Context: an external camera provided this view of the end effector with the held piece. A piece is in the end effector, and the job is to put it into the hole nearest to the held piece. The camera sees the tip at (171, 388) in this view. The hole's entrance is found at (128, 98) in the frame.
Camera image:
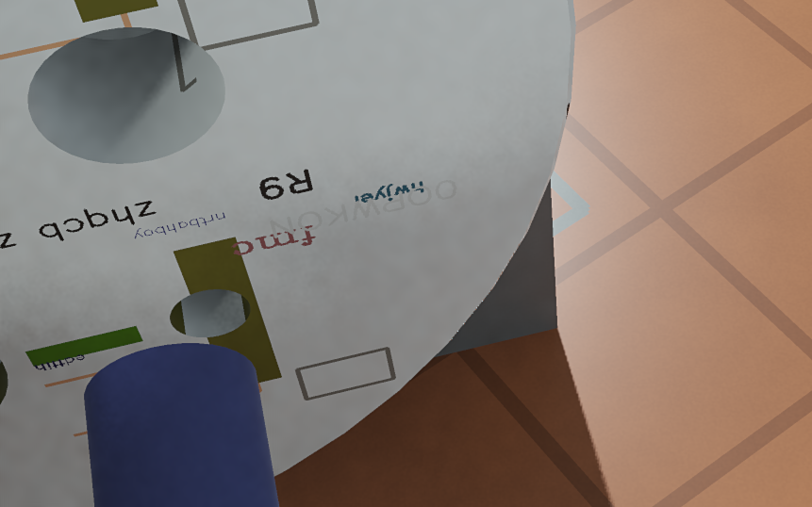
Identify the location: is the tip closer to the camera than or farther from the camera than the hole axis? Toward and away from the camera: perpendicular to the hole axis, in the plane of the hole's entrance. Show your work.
Tip at (171, 388), hole at (128, 98)
Gap along the axis ≈ 42.8 mm
Pushed straight in, it lands at (138, 133)
Its miss has a component of 35.4 px farther from the camera
Scale that way ≈ 5.03 px/mm
Offset = 35.4 / 5.03 = 7.0 mm
Answer: farther

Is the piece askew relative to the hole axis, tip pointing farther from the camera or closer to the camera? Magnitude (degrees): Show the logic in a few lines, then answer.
If it were straight, the piece would be seen about 57° from end-on
It's seen about 61° from end-on
Its tail end leans 61 - 57 = 4° farther from the camera, so its tip points closer to the camera
Answer: 4 degrees closer
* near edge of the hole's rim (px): (119, 27)
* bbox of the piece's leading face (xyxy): [84, 343, 256, 430]
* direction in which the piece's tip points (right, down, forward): [-0.22, -0.81, 0.55]
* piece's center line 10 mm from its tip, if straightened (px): (180, 459)
